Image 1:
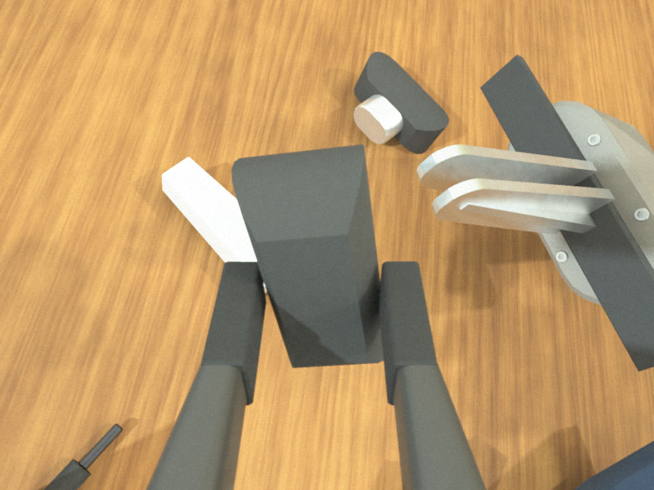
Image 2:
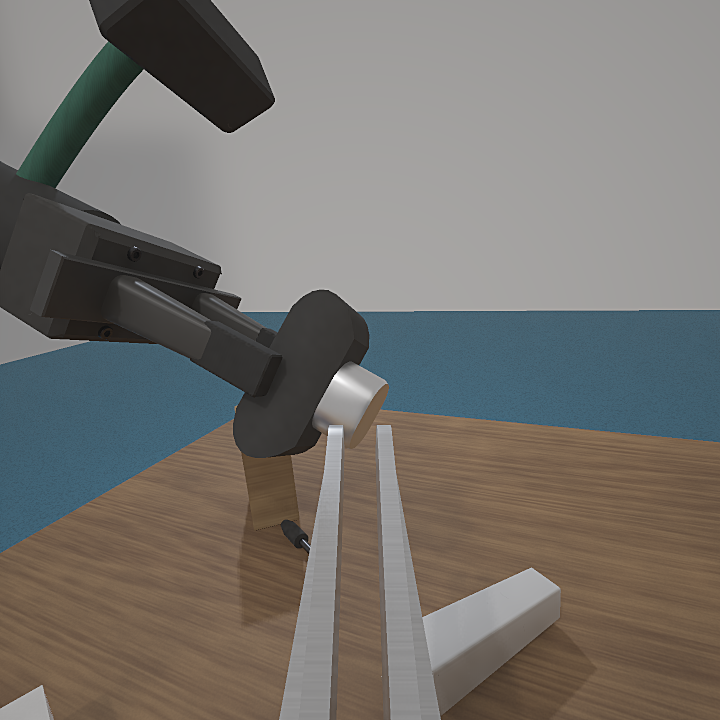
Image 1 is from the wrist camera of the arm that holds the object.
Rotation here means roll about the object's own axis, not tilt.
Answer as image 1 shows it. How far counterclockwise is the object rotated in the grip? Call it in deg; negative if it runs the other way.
8
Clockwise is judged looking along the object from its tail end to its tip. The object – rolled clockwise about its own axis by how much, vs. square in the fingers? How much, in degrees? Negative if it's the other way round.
-8
